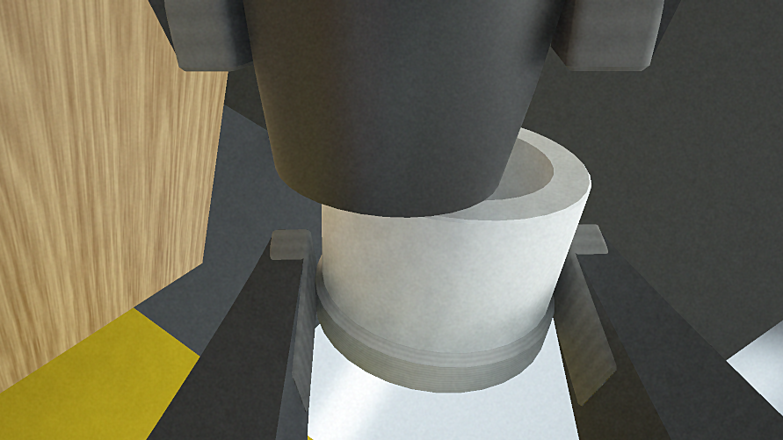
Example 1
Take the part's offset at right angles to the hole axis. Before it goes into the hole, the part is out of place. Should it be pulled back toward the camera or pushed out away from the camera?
Pushed out
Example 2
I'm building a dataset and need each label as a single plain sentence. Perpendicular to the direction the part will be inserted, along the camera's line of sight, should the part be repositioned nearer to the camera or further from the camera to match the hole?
It should be repositioned further from the camera.
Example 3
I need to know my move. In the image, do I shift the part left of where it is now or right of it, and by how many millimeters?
Right of it, 9.9 mm
